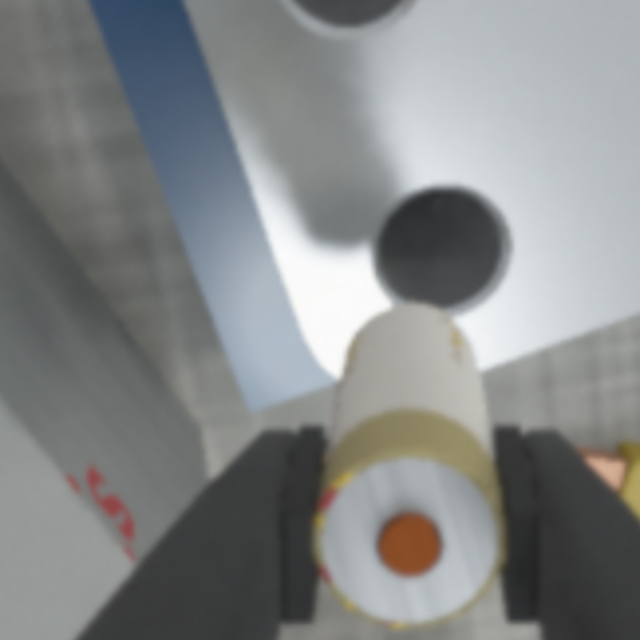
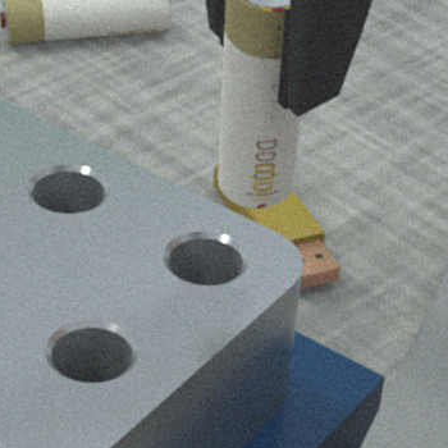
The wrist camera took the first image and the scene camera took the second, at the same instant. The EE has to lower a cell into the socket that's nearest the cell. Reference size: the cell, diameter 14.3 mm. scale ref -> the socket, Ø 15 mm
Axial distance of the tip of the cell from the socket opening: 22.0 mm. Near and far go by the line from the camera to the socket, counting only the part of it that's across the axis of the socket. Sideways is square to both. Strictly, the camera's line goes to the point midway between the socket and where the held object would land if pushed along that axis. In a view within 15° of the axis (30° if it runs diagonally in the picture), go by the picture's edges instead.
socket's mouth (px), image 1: [441, 253]
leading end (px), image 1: [409, 369]
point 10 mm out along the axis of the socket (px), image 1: [459, 284]
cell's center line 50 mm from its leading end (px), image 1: [409, 541]
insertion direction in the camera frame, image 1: [-0.21, -0.41, 0.89]
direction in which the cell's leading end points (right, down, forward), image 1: [-0.03, -0.26, 0.97]
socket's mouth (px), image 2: [206, 257]
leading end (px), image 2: [255, 180]
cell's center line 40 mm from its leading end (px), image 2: [267, 24]
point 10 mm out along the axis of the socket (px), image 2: [208, 217]
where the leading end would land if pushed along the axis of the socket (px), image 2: [247, 271]
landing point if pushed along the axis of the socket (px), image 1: [376, 292]

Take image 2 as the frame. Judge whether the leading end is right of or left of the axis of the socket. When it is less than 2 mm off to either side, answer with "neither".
right

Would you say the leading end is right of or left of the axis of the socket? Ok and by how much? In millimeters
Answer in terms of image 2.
right, 8.3 mm

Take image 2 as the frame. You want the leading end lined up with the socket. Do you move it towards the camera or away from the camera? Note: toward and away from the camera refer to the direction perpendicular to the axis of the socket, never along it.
away

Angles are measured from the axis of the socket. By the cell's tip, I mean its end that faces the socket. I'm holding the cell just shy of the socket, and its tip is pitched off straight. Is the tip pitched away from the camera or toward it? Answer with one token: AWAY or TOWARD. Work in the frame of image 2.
AWAY

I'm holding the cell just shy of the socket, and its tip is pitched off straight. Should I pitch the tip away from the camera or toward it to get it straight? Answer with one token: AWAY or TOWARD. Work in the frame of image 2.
TOWARD

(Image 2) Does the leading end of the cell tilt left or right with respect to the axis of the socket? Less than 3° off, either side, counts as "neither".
neither
